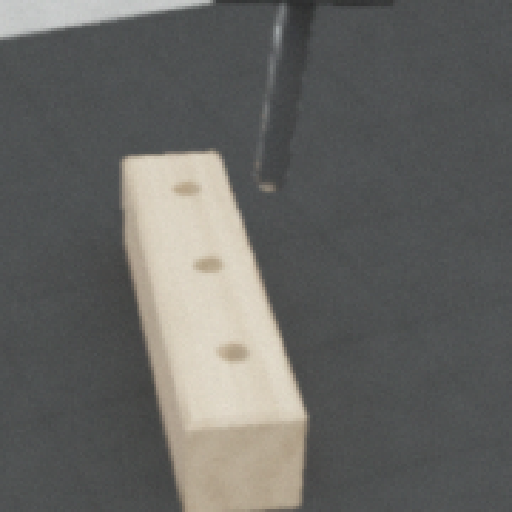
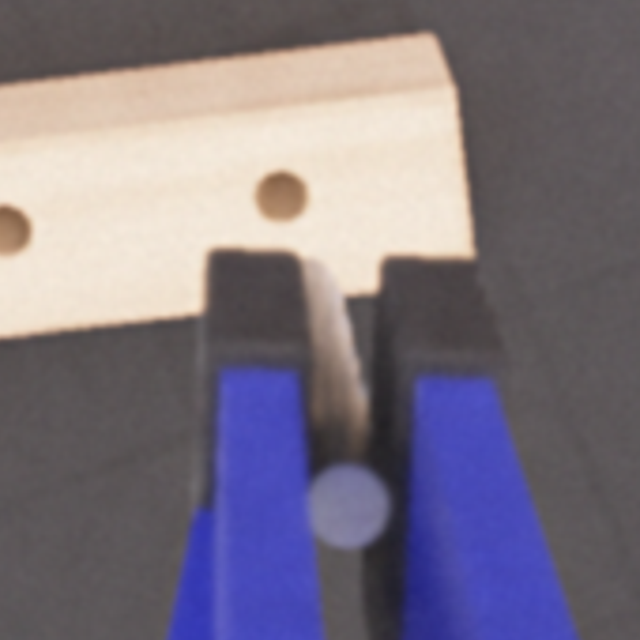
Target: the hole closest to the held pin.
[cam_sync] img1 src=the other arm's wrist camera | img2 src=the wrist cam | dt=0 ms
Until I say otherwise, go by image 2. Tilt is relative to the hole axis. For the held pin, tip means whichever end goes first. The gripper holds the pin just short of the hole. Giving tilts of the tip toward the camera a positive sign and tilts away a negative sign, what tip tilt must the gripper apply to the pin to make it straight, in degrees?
+5°

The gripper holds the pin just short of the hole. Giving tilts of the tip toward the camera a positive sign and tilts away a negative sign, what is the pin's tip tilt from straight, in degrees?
-5°

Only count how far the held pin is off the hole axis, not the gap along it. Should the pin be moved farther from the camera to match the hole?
Yes

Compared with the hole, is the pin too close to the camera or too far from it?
Too close

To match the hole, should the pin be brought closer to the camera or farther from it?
Farther

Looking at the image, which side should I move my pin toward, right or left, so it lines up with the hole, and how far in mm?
Left, 1.3 mm
